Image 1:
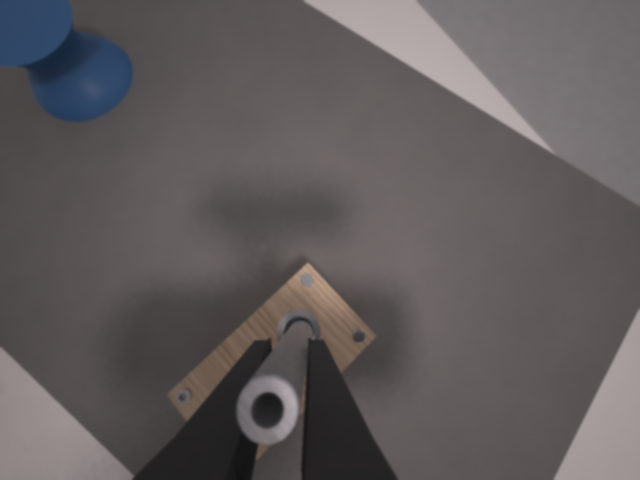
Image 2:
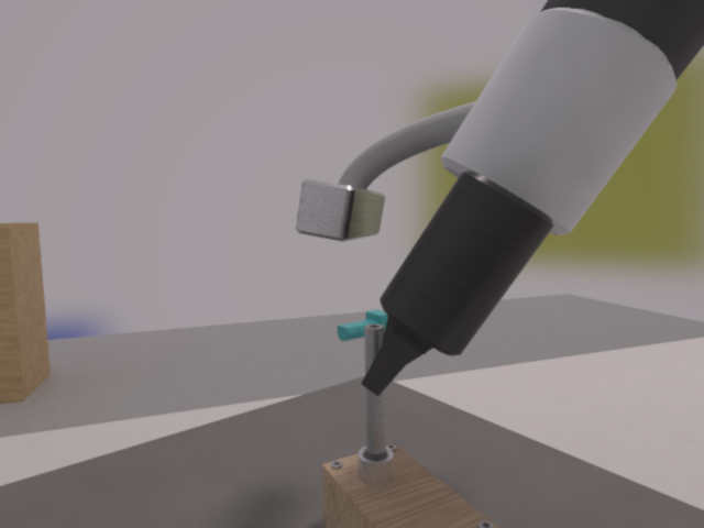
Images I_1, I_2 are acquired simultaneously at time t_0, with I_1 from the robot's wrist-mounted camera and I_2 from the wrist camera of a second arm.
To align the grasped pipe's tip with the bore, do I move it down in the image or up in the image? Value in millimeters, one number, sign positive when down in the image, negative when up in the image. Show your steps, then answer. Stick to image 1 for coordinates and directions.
Tip at (300, 333), bore at (298, 332)
Gap along the axis ≈ 1.7 mm
Pushed straight in, it lands at (301, 332)
Its miss has a component of 0.2 px up in the image
Scale that way ≈ 2.69 px/mm
Offset = 0.2 / 2.69 = 0.1 mm
Answer: 0.1
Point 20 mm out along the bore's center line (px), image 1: (292, 344)
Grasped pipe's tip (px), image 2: (375, 449)
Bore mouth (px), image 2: (375, 453)
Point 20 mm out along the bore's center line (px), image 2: (375, 413)
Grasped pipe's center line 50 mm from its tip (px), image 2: (374, 348)
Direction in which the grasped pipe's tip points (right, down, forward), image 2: [0.02, 1.00, 0.09]
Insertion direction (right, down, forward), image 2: [0.02, 1.00, 0.09]
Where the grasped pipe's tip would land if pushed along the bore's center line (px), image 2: (376, 452)
